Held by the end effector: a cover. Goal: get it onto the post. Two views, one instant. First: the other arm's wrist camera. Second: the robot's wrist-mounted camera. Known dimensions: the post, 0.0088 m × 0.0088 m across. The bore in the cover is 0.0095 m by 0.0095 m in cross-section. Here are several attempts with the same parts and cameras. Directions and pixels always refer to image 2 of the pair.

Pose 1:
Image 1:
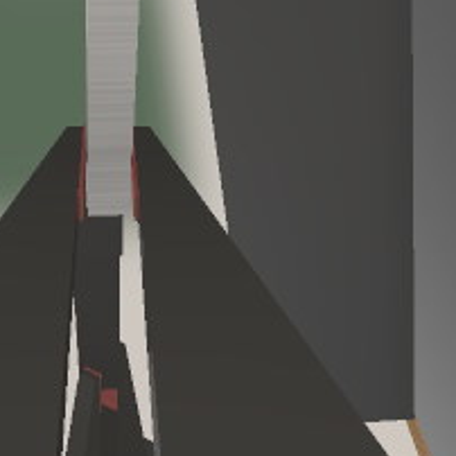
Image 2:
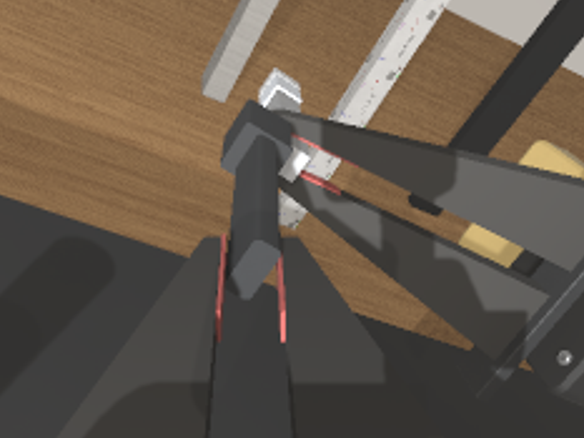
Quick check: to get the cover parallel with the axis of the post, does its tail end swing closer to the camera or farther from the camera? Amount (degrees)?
1 deg closer
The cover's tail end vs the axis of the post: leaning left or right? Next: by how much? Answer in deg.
1 deg left
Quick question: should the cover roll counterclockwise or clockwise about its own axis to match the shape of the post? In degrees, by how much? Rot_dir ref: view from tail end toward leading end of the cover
2 deg clockwise
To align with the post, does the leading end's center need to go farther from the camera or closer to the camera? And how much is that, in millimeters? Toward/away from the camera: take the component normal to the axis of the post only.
9.9 mm farther
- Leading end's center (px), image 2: (257, 131)
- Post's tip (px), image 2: (288, 161)
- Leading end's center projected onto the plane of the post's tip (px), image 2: (257, 130)

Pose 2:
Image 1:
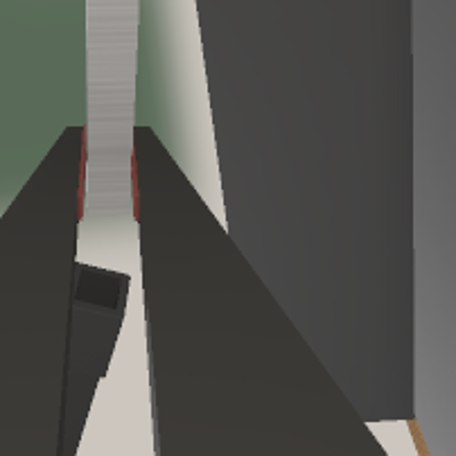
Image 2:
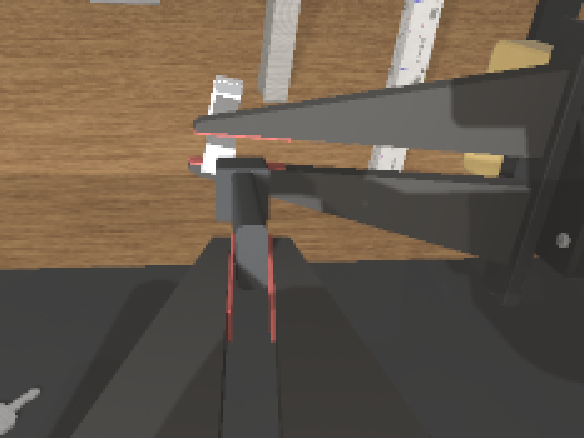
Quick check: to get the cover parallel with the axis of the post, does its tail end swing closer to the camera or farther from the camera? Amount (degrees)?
10 deg farther
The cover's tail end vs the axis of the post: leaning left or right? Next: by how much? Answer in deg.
1 deg right
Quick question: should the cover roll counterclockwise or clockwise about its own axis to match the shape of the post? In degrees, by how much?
12 deg clockwise
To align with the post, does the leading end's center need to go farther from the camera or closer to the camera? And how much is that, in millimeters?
1.3 mm farther
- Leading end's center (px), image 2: (240, 180)
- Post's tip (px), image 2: (218, 160)
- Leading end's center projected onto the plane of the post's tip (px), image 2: (241, 158)
